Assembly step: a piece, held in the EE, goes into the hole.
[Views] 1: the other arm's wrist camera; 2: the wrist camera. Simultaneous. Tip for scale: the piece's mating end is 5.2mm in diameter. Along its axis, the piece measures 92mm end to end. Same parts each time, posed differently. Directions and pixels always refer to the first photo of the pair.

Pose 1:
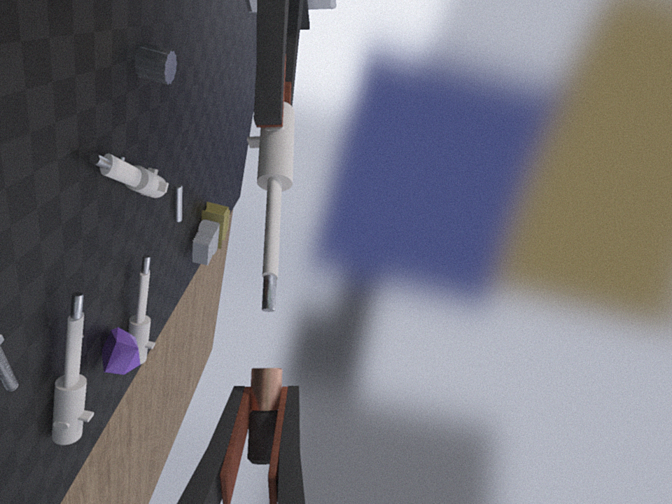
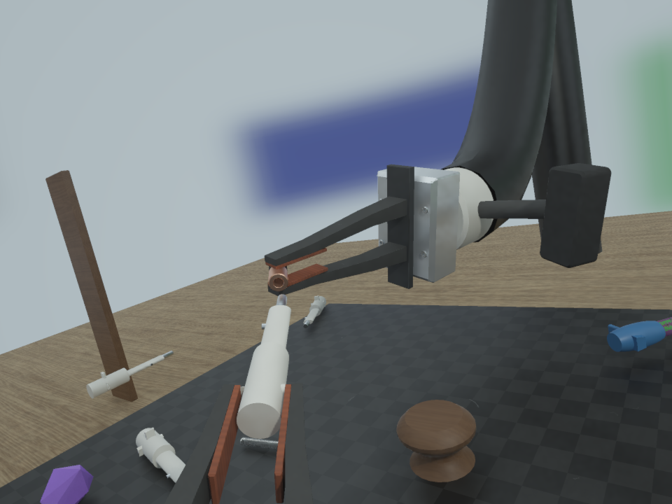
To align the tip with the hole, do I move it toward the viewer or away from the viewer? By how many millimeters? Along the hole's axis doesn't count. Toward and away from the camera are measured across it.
1.9 mm away

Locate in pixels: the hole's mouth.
[266, 368]

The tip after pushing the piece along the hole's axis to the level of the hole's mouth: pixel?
[266, 368]

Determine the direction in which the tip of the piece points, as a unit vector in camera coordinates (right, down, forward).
[0.00, 0.93, -0.37]

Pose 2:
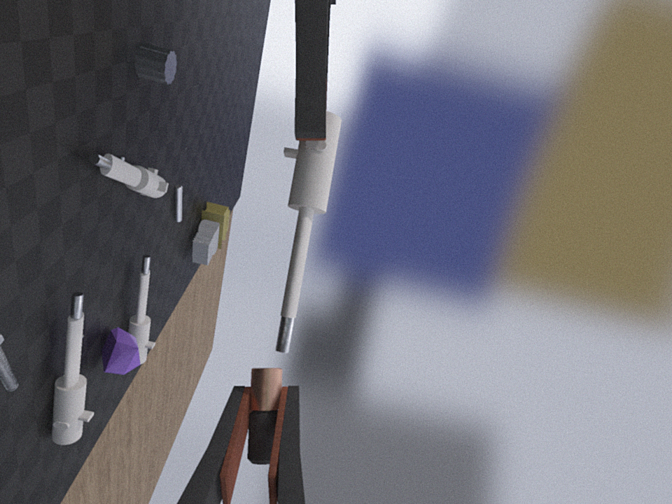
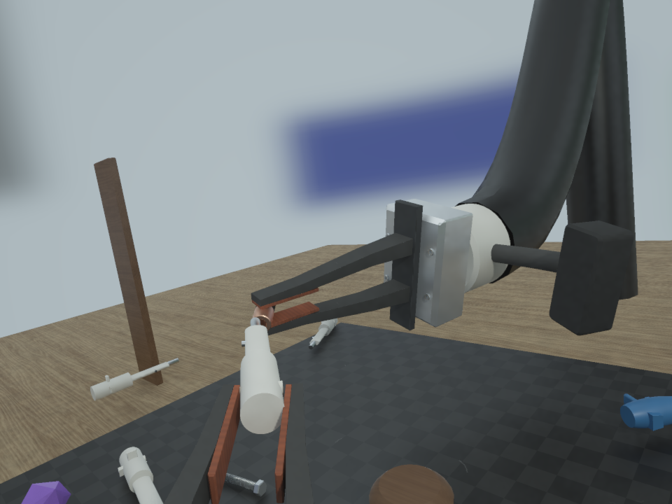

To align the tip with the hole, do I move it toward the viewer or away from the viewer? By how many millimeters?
1.4 mm toward

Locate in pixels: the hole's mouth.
[266, 368]

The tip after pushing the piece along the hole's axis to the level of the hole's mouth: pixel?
[281, 368]

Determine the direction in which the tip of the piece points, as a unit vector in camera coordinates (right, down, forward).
[-0.16, 0.98, -0.09]

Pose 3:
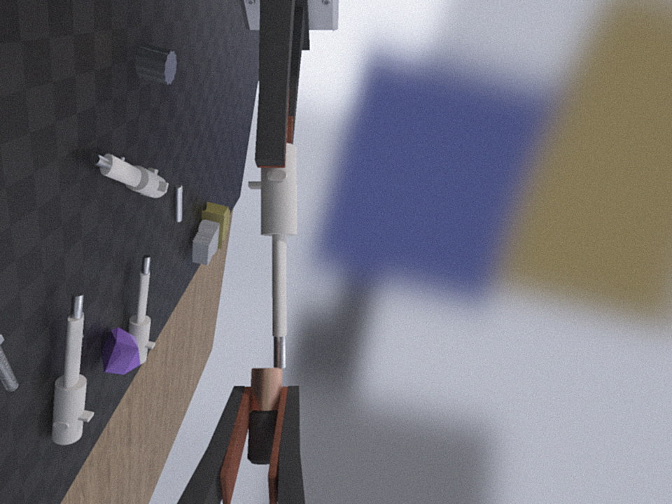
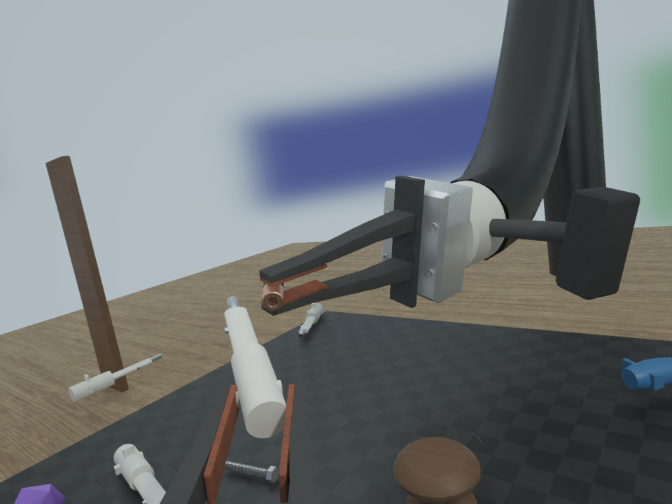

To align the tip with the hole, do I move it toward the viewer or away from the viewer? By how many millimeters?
20.5 mm toward

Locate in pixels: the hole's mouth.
[266, 368]

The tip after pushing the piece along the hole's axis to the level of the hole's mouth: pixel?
[279, 369]

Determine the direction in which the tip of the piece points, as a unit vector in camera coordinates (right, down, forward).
[0.01, 1.00, -0.05]
